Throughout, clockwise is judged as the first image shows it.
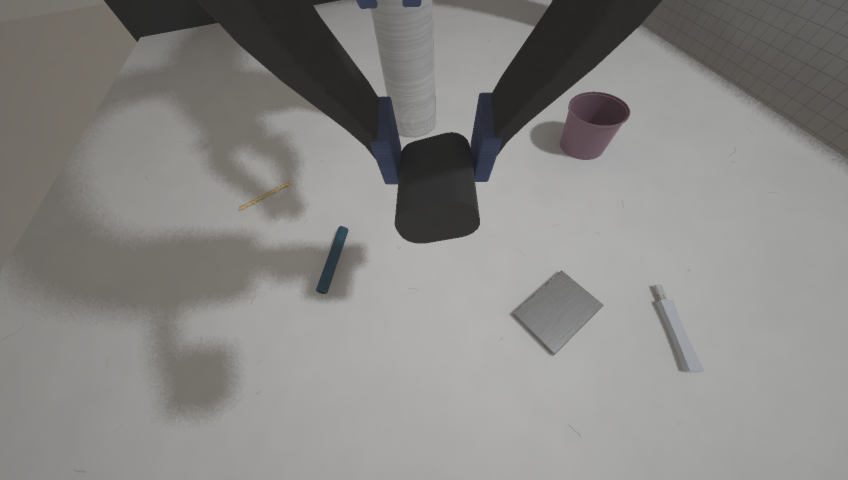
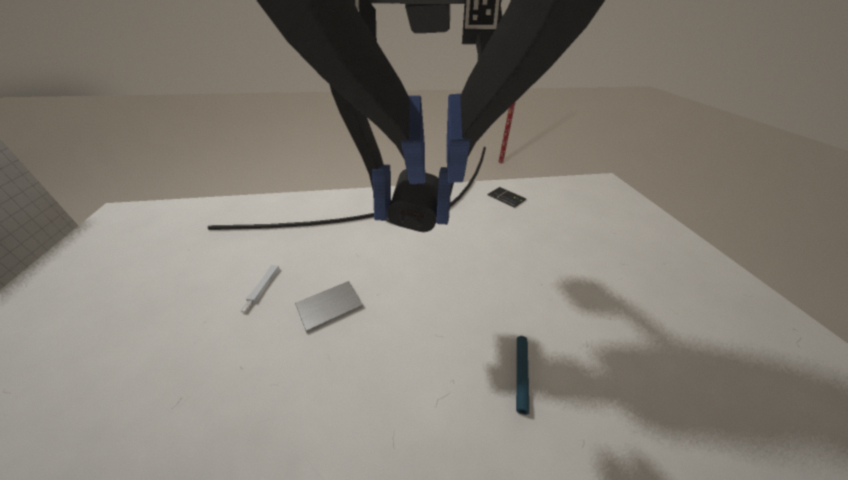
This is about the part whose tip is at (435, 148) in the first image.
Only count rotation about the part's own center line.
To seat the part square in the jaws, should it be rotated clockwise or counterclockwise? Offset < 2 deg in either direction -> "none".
Clockwise
